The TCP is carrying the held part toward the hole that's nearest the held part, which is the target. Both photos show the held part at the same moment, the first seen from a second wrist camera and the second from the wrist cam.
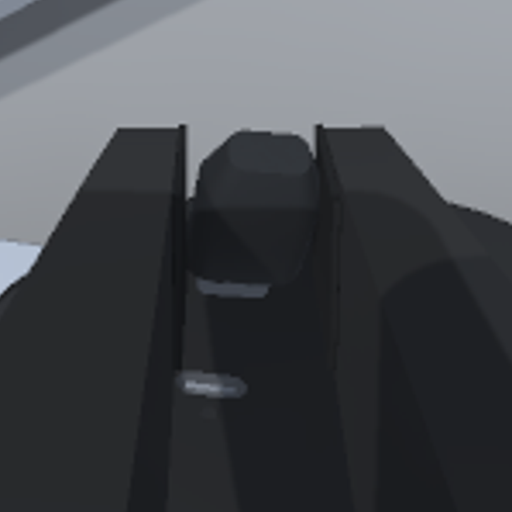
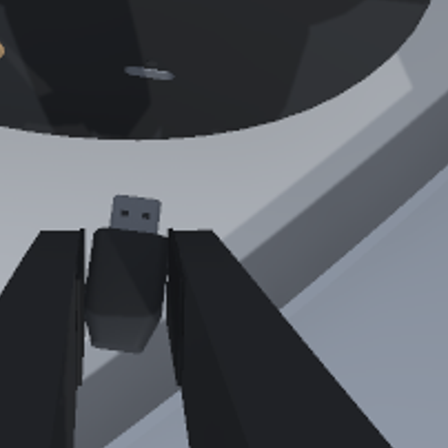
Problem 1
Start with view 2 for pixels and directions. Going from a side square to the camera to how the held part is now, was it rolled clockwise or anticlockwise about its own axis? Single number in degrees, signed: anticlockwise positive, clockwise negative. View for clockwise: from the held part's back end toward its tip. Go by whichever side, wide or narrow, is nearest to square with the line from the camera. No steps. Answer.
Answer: +1
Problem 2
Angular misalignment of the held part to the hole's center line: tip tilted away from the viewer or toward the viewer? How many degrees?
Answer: 0°
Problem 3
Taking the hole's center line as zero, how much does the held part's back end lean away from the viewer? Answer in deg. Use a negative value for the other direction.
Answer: 0
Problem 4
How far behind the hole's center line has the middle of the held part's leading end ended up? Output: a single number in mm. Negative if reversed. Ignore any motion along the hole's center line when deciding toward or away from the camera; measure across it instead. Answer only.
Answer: -0.1
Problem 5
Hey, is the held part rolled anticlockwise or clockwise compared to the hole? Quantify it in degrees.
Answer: Anticlockwise, 4°
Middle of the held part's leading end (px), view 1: (231, 287)
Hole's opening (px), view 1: (211, 384)
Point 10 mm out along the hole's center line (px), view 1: (222, 348)
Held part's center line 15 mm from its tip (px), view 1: (252, 215)
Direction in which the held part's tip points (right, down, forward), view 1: [-0.14, 0.70, 0.70]
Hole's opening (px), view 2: (149, 73)
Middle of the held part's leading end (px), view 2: (137, 198)
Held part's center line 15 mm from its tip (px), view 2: (126, 282)
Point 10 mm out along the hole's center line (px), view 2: (142, 122)
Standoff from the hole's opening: 24.5 mm
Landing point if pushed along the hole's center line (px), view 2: (154, 73)
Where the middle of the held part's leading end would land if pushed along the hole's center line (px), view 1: (204, 384)
